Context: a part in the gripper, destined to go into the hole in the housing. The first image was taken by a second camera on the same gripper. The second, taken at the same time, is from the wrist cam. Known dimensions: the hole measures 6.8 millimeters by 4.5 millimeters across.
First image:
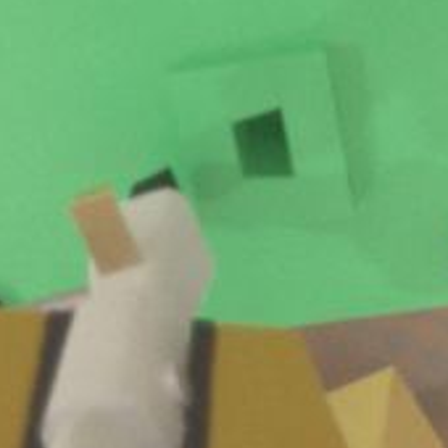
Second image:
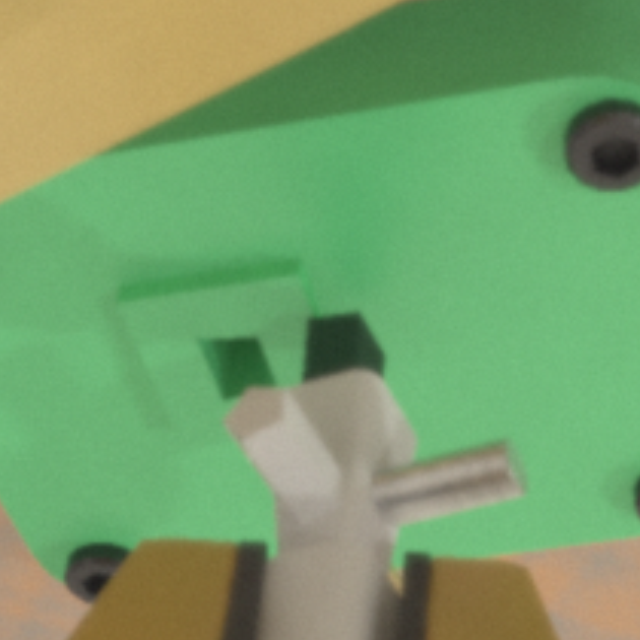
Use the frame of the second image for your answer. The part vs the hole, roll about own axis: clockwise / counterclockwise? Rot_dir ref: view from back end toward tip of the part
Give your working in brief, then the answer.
Across its tip, its midline runs from x=324, y=344 to x=372, y=331
Matched to the hole, that would run from x=323, y=341 to x=374, y=334
So it's rolled about 10° counterclockwise
=> counterclockwise
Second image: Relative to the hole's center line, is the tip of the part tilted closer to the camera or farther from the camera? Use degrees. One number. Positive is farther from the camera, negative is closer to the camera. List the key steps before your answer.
If it were straight, the part would be seen about 44° from end-on
It's seen about 45° from end-on
Its back end leans 45 - 44 = 1° farther from the camera, so its tip points closer to the camera
=> -1
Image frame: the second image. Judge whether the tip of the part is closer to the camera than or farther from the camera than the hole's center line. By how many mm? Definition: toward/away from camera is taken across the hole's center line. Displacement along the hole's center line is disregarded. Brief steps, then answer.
The second image: tip at x=348, y=337, hole at x=238, y=366
The first image: tip at x=162, y=200, hole at x=262, y=146
Let g be the gap along the axis, d the offset away from the second image's camera, and s the offset to the right in the second image
s ≈ 7.8 mm
In the second image it looks -3.0 mm out along the axis: 0.71 g + 0.7 d - 0.03 s = -3.0
In the first image it looks 5.5 mm out along the axis: 0.44 g - 0.9 d - 0.05 s = 5.5
Solving: g = 1.7 mm, d = -5.7 mm
=> closer, 5.7 mm
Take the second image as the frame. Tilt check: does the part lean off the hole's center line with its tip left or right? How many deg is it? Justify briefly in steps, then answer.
Tip at x=348, y=337
20 mm back along its center line: x=333, y=560
If it were straight, that would be at x=336, y=556
The difference has a component of 2.2 px left
At about 15.74 px/mm, that's 2.2 / 15.74 = 0.1 mm
Its back end leans asin(0.1 / 20) = 0° that way
=> 0°
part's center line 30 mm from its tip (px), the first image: x=120, y=401
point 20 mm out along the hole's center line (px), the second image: x=213, y=579
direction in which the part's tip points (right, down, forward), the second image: [-0.01, -0.73, 0.68]
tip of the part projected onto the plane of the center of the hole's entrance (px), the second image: x=349, y=321
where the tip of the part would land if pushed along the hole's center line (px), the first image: x=164, y=190
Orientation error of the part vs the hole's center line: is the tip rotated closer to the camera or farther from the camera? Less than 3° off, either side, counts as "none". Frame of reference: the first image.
none
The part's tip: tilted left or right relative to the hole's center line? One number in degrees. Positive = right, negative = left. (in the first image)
0
